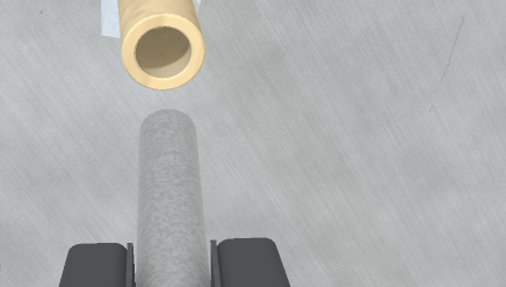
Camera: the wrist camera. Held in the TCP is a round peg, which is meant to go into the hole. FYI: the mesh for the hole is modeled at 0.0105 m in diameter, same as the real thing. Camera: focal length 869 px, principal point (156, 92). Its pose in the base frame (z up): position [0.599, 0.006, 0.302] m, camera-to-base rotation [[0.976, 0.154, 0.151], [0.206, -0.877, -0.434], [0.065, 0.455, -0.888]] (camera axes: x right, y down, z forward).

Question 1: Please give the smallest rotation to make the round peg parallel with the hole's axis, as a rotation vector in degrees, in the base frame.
[-1, 3, 0]
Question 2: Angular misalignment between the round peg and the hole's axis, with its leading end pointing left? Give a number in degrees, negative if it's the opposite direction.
-3
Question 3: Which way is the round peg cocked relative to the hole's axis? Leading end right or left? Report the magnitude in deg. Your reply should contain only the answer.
right, 3°
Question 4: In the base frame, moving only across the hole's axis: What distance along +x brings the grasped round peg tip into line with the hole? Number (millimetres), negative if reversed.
-0.3
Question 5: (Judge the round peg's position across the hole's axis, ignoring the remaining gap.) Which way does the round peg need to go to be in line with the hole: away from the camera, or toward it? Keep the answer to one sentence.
It needs to go toward the camera.
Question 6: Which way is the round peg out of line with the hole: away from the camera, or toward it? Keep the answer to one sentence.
It is out of line away from the camera.
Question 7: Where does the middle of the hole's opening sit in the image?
(163, 53)
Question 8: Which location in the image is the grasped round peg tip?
(167, 134)
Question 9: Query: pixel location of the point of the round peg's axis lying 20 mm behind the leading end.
(170, 202)
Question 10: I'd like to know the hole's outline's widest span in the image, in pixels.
56 px
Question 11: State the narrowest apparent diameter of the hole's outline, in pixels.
51 px
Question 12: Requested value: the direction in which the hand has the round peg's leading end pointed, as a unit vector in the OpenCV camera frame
[-0.01, -0.46, 0.89]
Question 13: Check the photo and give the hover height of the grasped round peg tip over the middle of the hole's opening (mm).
20.9 mm
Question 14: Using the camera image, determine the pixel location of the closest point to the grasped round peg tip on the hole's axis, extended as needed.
(172, 106)
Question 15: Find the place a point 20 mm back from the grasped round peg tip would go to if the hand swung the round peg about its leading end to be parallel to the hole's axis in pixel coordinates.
(178, 201)
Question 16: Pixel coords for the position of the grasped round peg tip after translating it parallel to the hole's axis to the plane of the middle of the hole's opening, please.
(159, 79)
